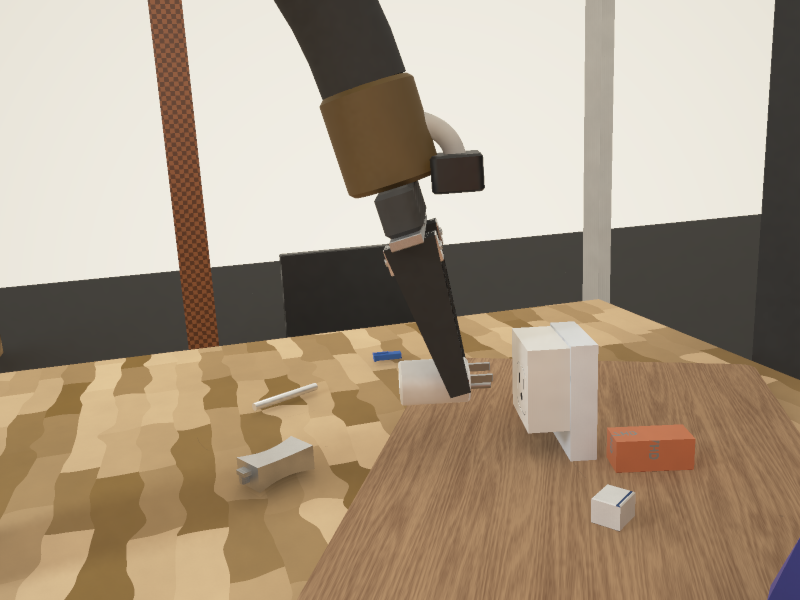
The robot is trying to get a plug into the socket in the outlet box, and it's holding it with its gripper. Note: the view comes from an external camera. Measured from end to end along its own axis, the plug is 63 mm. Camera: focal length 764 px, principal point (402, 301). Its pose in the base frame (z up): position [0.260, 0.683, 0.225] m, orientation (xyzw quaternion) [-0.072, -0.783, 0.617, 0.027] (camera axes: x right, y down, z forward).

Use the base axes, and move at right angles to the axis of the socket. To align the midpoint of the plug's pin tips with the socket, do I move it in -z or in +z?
-z
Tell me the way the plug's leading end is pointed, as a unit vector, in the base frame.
[-0.99, 0.10, 0.00]
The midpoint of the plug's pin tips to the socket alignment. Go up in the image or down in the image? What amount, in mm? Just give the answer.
8 mm down
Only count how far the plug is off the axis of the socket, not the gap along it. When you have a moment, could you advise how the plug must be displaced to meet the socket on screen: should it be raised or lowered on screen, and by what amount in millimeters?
Lowered, 8 mm
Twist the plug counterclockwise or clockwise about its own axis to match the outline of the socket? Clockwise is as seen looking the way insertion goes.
counterclockwise
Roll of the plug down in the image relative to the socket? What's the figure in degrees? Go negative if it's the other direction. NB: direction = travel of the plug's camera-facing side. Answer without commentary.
19
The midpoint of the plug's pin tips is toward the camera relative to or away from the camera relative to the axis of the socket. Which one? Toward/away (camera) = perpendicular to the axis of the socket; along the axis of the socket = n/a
away
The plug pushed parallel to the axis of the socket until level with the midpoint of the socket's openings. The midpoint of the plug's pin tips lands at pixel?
(517, 376)
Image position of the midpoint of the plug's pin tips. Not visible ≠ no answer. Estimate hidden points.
(491, 377)
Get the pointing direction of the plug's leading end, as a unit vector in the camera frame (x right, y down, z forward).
[1.00, -0.06, 0.03]
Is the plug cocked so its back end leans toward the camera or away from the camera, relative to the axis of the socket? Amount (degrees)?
0°
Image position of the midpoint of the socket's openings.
(521, 388)
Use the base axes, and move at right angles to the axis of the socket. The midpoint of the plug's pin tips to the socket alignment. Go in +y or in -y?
+y
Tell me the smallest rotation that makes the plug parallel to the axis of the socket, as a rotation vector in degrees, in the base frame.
[0, 0, 0]
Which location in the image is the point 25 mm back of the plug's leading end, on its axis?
(454, 380)
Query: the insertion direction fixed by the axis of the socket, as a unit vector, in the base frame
[-0.99, 0.10, 0.00]
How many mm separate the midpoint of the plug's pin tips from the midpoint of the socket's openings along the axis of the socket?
18 mm
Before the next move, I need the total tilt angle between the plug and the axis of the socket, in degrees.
0
